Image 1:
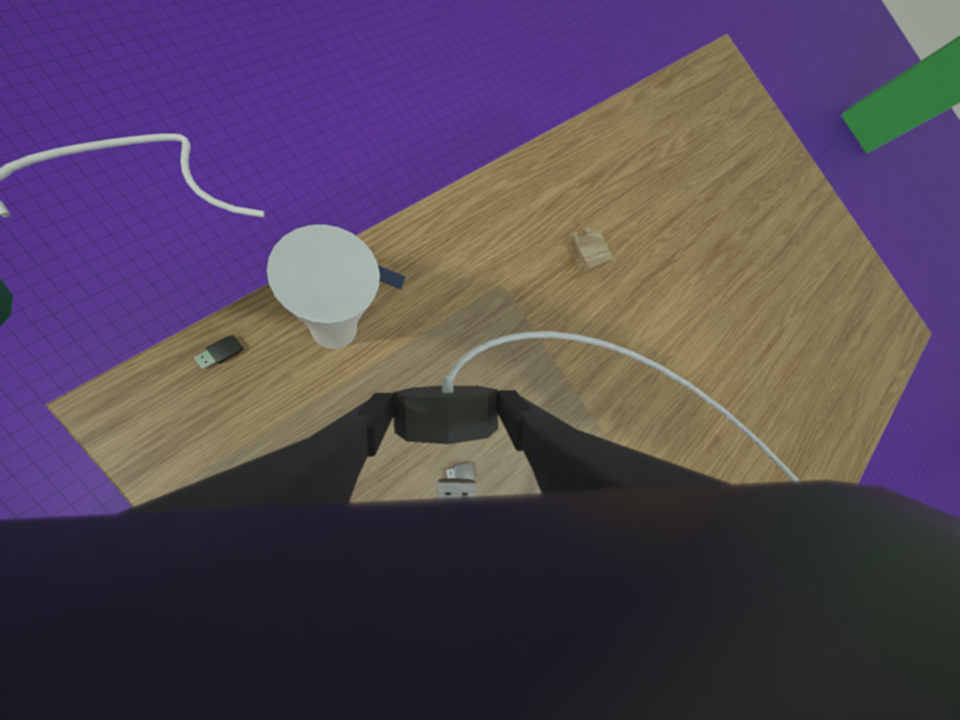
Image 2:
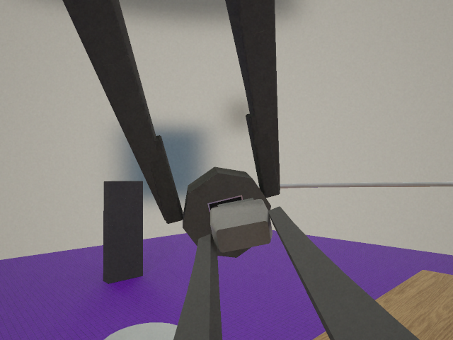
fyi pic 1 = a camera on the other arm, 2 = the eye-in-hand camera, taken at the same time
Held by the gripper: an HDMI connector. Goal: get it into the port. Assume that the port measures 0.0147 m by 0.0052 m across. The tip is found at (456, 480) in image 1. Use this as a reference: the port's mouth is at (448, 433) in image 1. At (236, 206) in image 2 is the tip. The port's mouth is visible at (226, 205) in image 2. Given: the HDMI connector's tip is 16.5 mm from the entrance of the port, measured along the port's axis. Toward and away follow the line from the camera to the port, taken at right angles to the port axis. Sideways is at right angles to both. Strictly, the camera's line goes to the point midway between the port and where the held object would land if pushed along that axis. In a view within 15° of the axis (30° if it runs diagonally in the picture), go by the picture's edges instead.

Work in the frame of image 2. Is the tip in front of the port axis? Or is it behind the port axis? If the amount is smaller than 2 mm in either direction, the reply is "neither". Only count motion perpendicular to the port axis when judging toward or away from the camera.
in front
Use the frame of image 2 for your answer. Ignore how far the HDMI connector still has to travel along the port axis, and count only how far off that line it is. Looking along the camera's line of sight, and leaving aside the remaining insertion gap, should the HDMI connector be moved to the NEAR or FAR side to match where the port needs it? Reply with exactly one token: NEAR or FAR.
FAR
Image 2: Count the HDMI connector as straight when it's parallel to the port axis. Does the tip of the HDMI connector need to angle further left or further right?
Further left
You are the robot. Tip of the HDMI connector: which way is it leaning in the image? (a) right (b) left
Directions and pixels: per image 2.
a
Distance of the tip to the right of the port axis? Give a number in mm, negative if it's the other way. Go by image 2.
4
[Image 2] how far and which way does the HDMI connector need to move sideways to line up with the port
4 mm left
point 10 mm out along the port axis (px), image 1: (448, 459)
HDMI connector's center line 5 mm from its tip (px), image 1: (455, 493)
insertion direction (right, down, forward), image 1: [-0.01, -1.00, -0.04]
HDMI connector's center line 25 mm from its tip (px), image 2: (242, 233)
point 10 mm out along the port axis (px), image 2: (229, 212)
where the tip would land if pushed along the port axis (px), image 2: (230, 195)
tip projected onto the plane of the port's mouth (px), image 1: (456, 436)
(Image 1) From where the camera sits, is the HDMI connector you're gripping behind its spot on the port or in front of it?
In front
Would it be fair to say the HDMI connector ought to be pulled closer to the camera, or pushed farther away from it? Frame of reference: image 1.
pushed
